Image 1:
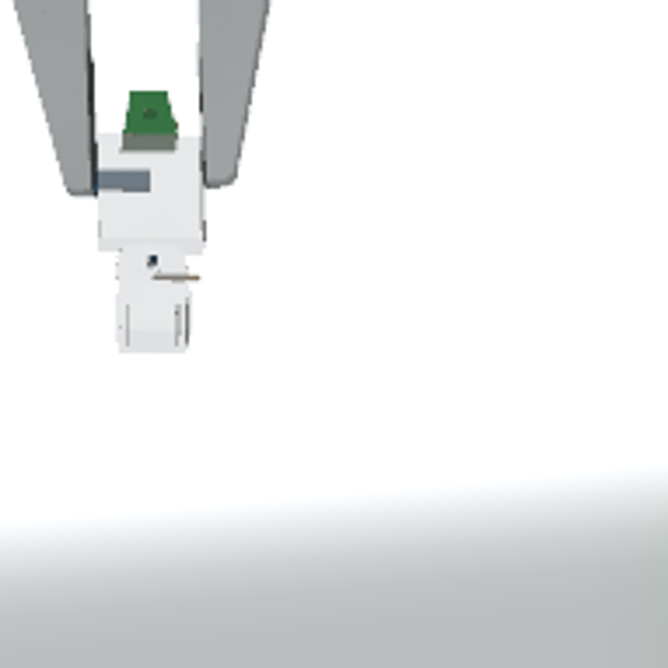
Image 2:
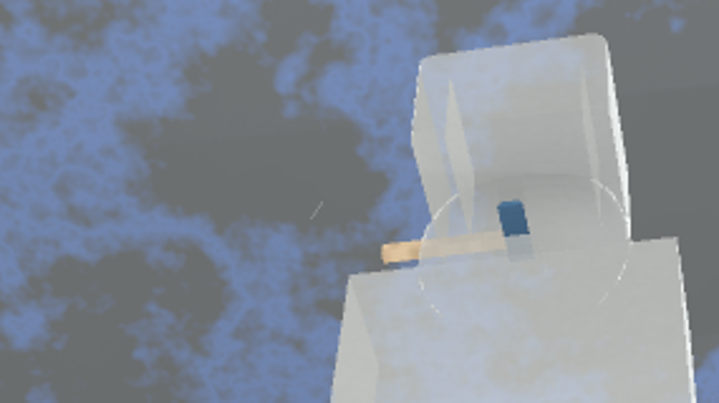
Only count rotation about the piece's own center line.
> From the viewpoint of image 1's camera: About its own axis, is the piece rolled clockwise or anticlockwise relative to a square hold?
clockwise

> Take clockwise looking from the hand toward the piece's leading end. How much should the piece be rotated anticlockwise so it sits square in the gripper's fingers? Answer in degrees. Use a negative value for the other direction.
-10

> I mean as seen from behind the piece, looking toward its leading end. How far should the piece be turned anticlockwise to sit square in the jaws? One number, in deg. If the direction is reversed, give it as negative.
-10

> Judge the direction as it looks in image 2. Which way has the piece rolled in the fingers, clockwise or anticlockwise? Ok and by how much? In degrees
10° anticlockwise
